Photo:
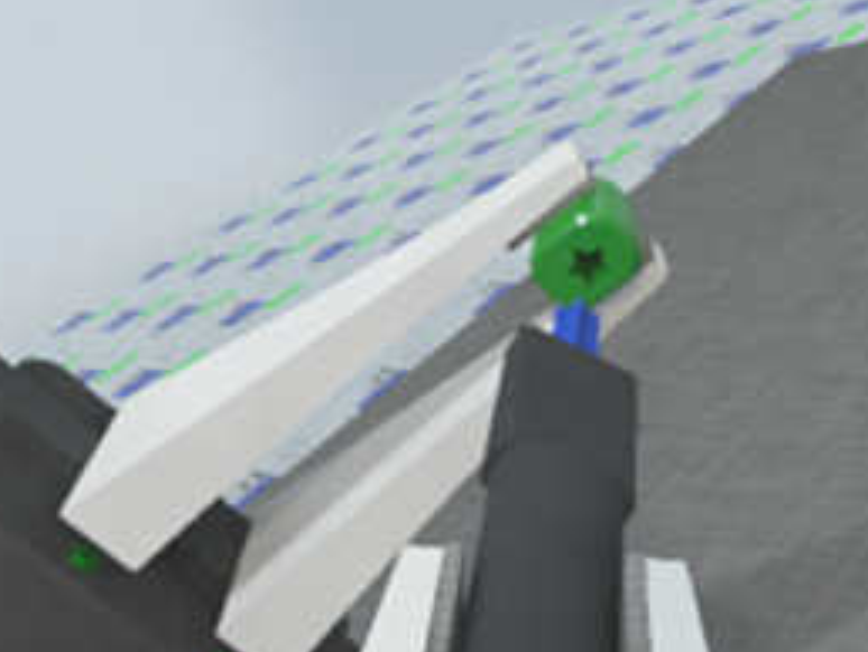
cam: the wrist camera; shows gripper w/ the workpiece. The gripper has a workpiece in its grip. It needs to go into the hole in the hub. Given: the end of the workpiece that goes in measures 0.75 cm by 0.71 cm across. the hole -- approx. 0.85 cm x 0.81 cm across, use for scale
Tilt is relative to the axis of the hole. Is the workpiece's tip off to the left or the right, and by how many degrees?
The right, 2°

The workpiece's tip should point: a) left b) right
a

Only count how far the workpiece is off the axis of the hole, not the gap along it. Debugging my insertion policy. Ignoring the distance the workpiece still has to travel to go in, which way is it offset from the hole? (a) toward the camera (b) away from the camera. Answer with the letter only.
b

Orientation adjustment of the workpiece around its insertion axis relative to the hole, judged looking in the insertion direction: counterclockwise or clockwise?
clockwise

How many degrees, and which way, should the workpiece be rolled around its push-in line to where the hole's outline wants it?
23° clockwise.

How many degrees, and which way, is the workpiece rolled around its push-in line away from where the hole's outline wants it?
23° counterclockwise.

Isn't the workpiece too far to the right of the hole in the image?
No

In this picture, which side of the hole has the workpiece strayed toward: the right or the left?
It has strayed toward the left.
